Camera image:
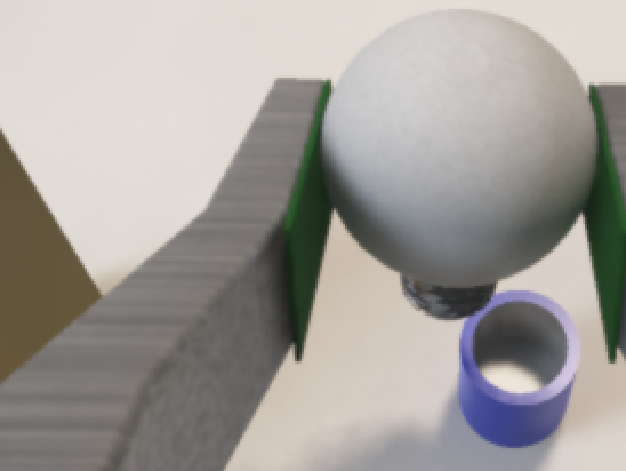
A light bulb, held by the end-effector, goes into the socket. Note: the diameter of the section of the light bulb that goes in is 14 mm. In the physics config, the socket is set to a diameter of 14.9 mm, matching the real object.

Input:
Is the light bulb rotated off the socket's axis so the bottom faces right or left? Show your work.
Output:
Bottom at (449, 277)
30 mm back along its center line: (459, 157)
If it were straight, that would be at (450, 157)
The difference has a component of 9.0 px right
At about 8.6 px/mm, that's 9.0 / 8.6 = 1.0 mm
Its rear end leans asin(1.0 / 30) = 2° that way, so its bottom points left
=> Left

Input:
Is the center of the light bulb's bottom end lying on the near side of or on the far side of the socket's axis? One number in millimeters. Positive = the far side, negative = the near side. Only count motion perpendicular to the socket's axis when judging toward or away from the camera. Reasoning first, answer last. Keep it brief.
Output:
Bottom at (449, 277), socket at (520, 345)
Gap along the axis ≈ 18.1 mm
Pushed straight in, it lands at (449, 331)
Its miss has a component of 8.3 px to the far side
Scale that way ≈ 6.13 px/mm
Offset = 8.3 / 6.13 = 1.4 mm
=> 1.4
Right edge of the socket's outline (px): (568, 348)
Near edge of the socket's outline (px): (517, 392)
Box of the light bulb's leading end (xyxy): [401, 235, 497, 322]
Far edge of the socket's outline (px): (522, 300)
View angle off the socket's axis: 24 degrees
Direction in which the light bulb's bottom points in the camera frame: [-0.08, 0.62, 0.78]
